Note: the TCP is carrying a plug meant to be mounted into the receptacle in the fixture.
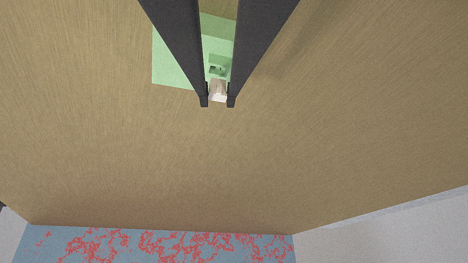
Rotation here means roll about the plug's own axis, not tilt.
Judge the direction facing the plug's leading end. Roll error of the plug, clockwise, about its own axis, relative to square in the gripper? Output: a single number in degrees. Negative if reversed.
-13
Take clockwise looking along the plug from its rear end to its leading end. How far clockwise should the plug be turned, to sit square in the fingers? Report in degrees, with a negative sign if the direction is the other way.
-13
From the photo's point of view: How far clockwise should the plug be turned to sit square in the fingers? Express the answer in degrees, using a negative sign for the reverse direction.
-13
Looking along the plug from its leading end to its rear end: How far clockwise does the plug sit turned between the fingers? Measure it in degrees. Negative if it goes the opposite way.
-13
